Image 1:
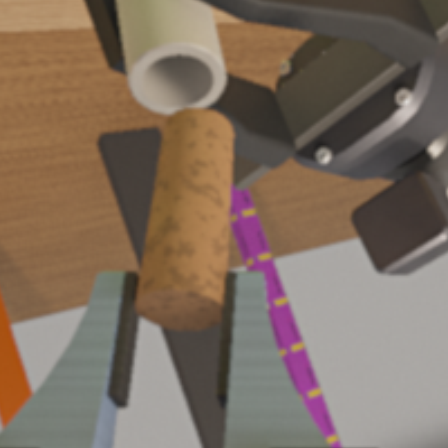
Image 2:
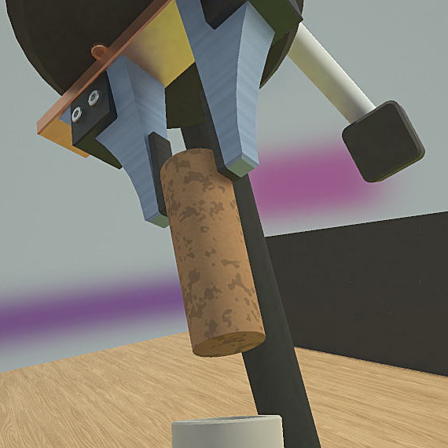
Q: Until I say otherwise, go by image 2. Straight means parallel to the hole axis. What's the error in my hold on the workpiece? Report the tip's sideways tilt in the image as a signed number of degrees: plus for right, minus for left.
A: 8°
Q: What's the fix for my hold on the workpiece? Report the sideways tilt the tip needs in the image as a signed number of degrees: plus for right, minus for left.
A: -8°
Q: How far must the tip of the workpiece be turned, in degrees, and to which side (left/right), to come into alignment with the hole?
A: 8 degrees, left
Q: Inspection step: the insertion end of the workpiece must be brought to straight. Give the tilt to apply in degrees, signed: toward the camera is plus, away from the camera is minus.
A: -10°
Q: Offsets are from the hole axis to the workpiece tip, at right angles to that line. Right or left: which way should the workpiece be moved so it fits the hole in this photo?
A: left
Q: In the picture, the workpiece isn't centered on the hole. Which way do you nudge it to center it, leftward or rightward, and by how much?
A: Leftward, 1.3 mm
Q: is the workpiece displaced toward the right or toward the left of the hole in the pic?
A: toward the right
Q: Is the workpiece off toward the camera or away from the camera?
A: toward the camera
